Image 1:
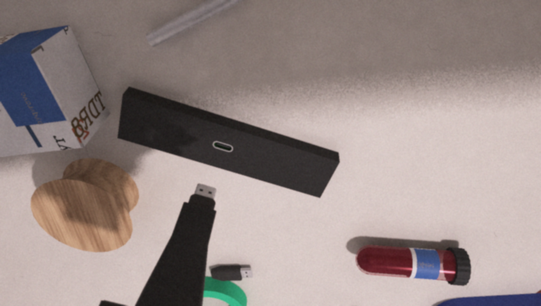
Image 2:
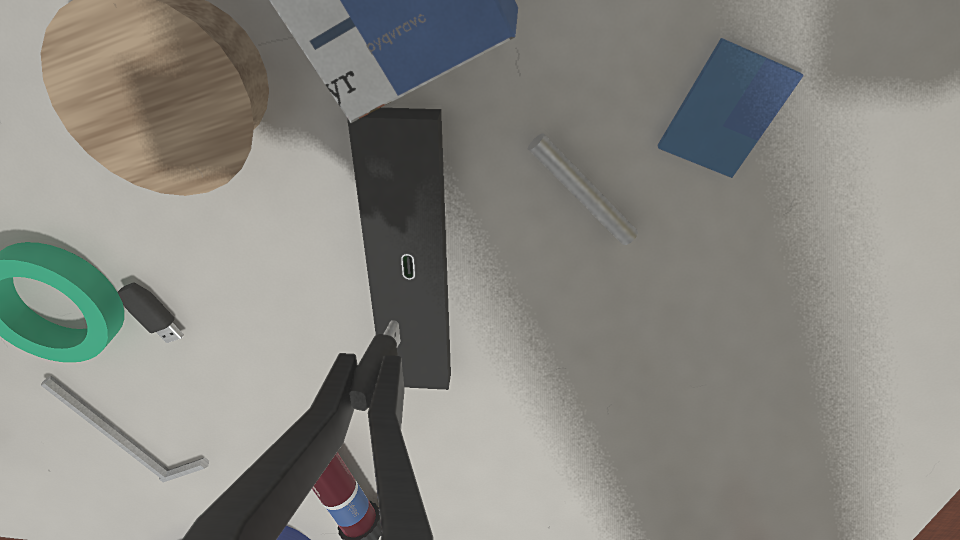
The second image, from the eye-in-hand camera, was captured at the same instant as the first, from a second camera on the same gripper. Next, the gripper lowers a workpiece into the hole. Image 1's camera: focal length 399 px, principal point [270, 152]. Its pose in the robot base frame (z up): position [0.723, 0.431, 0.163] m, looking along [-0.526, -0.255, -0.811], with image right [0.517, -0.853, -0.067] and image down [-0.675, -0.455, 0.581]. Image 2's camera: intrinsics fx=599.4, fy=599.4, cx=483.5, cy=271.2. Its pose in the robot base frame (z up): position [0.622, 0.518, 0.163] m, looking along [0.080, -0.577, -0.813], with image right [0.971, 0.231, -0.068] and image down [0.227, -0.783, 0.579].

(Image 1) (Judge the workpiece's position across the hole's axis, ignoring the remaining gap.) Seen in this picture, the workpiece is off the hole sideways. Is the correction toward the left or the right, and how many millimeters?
Toward the right, 1.6 mm
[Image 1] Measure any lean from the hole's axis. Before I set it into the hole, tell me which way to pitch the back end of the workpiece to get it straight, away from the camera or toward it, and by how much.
Toward the camera by 9°
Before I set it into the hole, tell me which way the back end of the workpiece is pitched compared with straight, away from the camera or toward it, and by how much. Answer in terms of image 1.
Away from the camera by 9°
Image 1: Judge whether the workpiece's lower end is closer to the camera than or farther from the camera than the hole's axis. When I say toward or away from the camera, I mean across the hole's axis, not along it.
Closer
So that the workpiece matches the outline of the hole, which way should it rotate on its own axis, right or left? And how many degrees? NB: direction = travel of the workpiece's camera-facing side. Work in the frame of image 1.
0°
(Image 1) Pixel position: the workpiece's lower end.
[207, 187]
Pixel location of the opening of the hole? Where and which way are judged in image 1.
[222, 146]
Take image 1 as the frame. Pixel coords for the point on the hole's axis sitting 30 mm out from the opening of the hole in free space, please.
[211, 187]
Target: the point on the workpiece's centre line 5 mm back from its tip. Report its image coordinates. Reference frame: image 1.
[204, 196]
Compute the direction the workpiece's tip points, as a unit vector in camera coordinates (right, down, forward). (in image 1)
[0.12, -0.69, 0.71]
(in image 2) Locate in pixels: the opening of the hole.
[408, 266]
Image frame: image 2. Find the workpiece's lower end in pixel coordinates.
[395, 331]
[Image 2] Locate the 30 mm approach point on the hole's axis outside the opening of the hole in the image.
[389, 328]
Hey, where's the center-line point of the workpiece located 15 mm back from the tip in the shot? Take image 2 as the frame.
[375, 369]
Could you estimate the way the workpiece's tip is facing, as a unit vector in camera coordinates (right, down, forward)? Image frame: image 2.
[0.22, -0.56, 0.80]
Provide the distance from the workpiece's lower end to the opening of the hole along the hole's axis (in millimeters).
33.1
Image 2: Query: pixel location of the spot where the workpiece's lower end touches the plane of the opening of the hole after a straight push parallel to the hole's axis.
[415, 262]
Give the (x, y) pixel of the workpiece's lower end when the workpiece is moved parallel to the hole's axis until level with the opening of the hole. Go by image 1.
[220, 141]
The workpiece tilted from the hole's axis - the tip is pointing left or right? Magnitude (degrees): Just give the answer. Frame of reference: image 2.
9° right
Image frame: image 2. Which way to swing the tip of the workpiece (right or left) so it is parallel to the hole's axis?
Left
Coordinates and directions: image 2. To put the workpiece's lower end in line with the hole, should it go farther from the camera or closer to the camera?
Farther
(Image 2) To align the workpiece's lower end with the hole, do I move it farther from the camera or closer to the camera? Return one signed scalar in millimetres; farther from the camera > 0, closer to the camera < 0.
2.3
